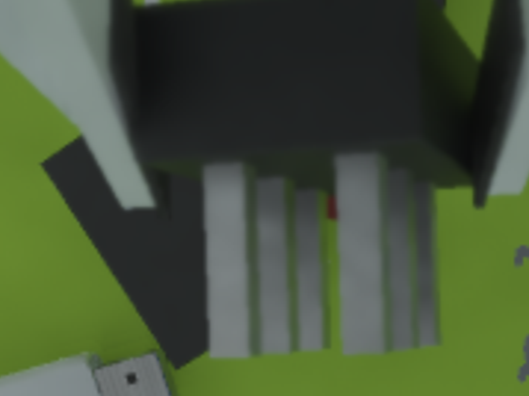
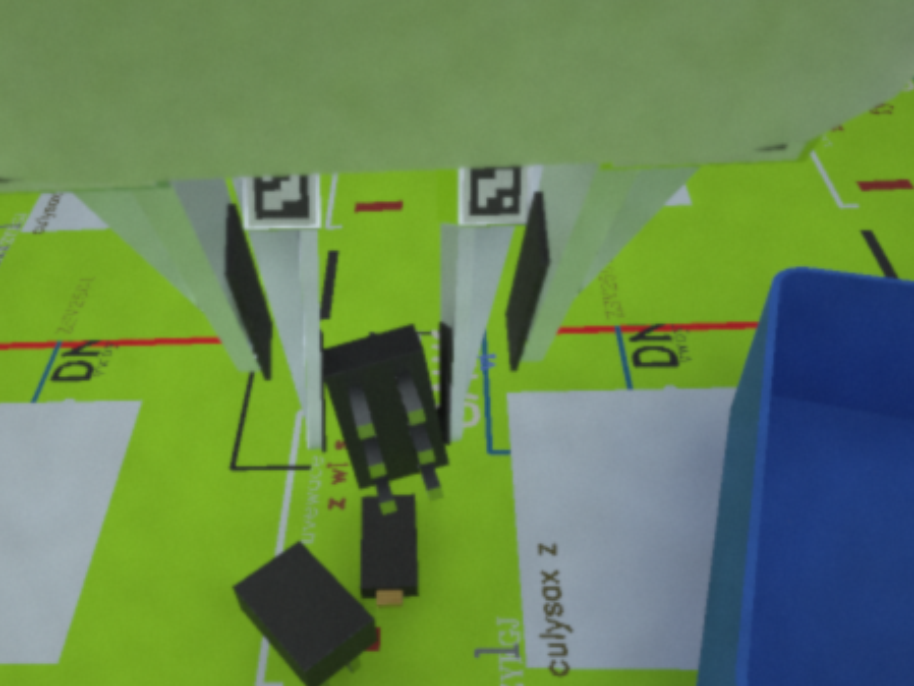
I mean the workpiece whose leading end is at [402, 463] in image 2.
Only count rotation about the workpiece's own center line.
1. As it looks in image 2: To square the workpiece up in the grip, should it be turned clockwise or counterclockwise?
Clockwise
